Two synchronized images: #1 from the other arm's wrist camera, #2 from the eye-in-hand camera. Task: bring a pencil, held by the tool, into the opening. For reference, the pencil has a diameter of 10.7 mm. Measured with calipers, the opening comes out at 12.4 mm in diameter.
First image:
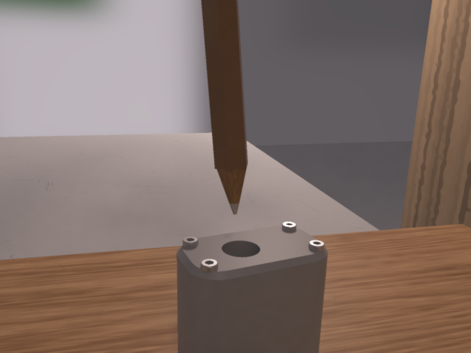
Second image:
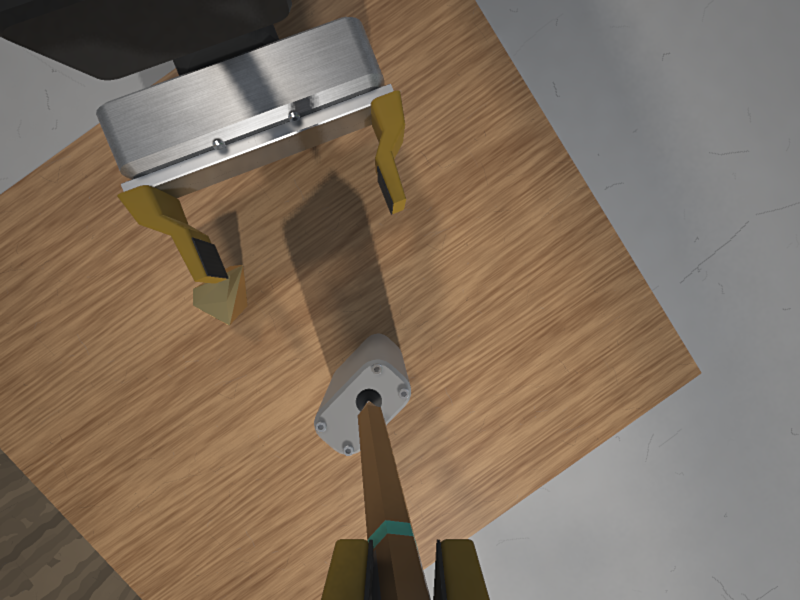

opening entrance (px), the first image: (240, 248)
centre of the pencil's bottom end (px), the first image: (235, 214)
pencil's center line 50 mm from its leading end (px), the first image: (222, 40)
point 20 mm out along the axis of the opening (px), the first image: (242, 189)
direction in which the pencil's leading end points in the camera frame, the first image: [0.07, 0.97, 0.24]
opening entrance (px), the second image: (368, 401)
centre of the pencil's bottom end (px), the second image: (368, 402)
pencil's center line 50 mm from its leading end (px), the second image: (380, 472)
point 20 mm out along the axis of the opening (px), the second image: (367, 421)
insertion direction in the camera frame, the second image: [-0.06, -0.09, 0.99]
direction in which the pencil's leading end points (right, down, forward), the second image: [-0.16, -0.09, 0.98]
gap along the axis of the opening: 13.5 mm
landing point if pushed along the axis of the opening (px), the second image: (369, 390)
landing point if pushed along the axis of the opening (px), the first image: (233, 254)
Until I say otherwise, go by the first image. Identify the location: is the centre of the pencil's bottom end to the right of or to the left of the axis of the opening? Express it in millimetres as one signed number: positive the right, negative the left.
-2.2
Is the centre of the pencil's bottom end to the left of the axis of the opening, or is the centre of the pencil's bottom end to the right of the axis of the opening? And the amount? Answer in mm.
left, 2.2 mm
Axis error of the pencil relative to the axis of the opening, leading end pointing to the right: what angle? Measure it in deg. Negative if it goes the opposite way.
5
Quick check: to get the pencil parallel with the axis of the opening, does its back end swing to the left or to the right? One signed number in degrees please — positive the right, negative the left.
5
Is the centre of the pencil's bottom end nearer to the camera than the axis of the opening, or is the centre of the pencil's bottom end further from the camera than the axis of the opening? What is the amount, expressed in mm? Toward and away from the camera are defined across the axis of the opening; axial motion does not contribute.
nearer, 4.7 mm
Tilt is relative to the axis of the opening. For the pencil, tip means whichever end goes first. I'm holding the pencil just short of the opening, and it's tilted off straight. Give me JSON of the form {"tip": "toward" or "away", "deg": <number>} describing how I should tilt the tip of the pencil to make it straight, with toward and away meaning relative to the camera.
{"tip": "away", "deg": 2}
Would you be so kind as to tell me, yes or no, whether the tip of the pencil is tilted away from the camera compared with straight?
No
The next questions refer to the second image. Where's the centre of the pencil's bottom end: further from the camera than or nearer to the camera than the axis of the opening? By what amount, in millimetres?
nearer, 5.2 mm
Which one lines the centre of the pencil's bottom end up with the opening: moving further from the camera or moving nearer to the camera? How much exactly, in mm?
further, 5.2 mm
